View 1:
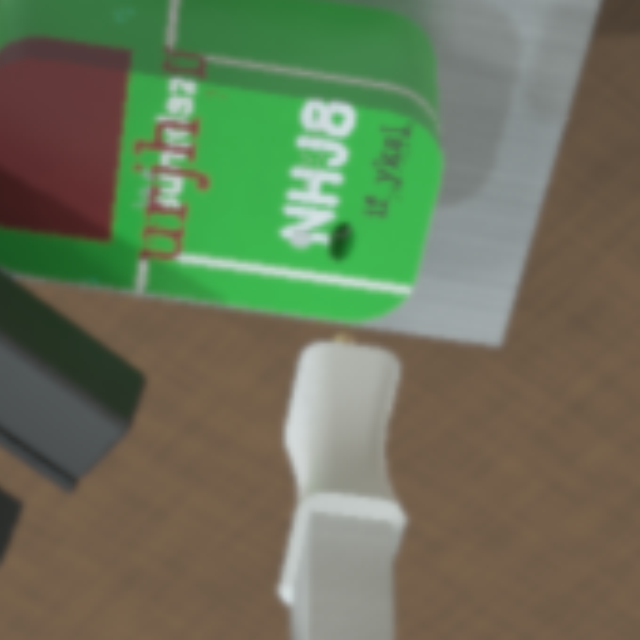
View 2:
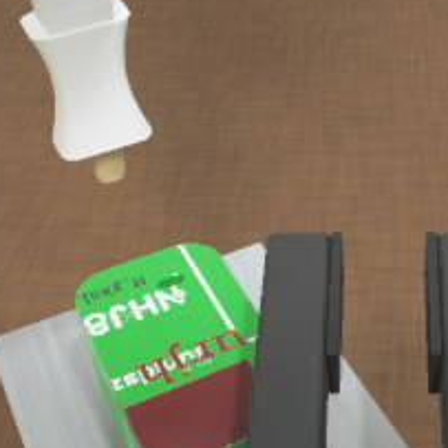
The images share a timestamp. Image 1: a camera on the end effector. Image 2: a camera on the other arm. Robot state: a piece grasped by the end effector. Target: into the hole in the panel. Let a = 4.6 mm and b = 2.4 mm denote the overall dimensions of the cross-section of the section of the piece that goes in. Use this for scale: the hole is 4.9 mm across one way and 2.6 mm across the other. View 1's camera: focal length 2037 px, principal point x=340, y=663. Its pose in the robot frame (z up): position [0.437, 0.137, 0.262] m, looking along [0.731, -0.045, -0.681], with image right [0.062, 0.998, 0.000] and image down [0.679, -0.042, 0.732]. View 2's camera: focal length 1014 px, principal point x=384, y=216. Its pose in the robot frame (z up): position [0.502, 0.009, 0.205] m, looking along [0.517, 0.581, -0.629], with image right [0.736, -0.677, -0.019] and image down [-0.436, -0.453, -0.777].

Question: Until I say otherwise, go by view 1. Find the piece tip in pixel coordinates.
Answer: x=341, y=349

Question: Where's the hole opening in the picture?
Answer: x=341, y=242

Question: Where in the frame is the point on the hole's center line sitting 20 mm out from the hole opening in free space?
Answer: x=341, y=366

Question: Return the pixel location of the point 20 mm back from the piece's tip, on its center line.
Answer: x=341, y=495

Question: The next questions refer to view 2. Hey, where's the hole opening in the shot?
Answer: x=171, y=280

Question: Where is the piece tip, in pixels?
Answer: x=112, y=178

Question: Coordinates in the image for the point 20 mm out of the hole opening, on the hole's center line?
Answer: x=152, y=188

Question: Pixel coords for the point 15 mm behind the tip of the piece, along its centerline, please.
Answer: x=93, y=94

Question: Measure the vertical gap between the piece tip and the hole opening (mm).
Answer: 25

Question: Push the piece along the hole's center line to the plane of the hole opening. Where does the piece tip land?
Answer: x=140, y=296

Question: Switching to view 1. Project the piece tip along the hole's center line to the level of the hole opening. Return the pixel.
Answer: x=341, y=193

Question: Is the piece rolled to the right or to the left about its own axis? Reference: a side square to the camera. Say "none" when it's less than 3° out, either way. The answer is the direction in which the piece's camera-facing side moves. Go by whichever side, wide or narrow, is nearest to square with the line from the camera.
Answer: right

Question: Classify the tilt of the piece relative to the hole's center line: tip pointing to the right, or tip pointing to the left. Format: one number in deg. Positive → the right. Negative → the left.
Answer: 0

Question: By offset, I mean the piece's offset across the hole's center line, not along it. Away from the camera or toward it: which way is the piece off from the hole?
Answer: toward

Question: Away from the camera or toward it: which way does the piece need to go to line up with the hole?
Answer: away
